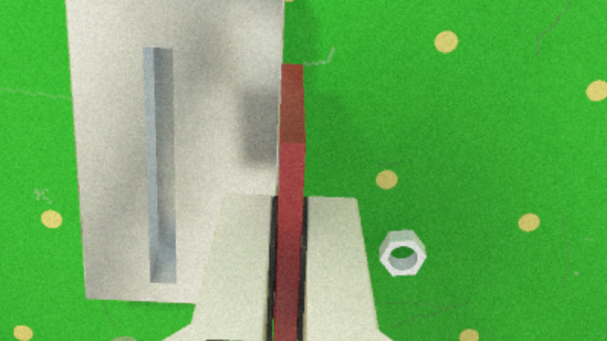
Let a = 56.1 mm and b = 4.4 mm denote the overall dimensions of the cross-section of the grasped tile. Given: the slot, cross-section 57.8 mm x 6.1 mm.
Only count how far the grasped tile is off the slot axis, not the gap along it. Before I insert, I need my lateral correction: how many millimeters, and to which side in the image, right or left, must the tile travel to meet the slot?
27 mm, left

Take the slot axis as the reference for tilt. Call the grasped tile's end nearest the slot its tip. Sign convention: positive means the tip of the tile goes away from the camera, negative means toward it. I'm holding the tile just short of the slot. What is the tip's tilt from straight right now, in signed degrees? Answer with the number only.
2

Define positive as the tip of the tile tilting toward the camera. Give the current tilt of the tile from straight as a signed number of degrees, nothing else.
-2

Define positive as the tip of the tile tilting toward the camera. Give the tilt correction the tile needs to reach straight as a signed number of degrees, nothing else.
2
